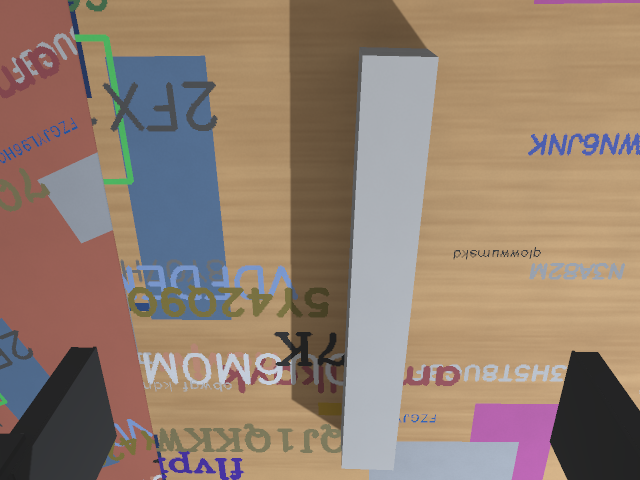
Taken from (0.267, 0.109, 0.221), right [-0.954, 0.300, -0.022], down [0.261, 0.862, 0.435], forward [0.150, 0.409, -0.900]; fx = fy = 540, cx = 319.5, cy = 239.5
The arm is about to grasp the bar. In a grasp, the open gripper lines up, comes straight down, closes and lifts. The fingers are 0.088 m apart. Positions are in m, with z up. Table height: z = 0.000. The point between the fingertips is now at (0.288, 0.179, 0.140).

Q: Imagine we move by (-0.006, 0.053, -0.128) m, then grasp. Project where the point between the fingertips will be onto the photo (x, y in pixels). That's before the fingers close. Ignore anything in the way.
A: (379, 283)

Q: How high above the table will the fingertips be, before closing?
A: 0.012 m

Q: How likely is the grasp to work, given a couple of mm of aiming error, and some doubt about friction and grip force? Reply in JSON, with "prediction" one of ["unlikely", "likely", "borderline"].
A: {"prediction": "likely"}
